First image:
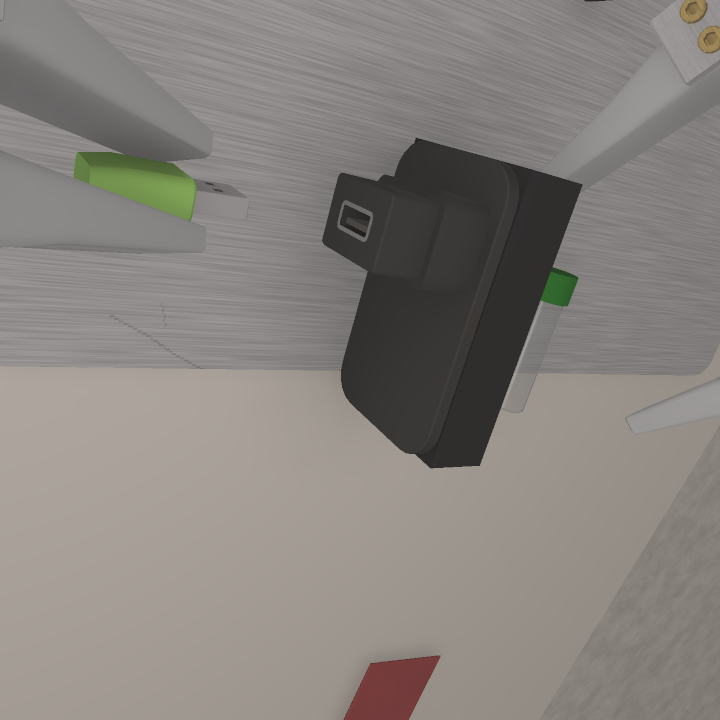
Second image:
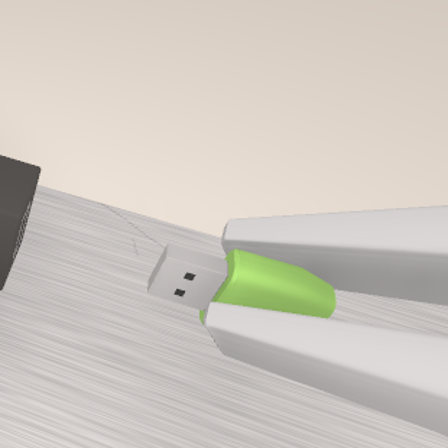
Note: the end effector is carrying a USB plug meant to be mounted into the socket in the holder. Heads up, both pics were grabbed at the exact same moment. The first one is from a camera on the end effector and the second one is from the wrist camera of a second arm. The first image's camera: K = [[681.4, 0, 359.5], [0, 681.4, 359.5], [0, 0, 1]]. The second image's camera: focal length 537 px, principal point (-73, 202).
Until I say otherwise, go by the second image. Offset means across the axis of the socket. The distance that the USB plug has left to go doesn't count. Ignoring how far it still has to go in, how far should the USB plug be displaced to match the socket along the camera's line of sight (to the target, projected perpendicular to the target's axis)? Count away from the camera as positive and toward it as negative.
+0.6 mm
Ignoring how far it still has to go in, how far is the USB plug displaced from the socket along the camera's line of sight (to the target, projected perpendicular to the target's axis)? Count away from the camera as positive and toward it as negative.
-0.6 mm
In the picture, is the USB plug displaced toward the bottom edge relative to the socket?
No
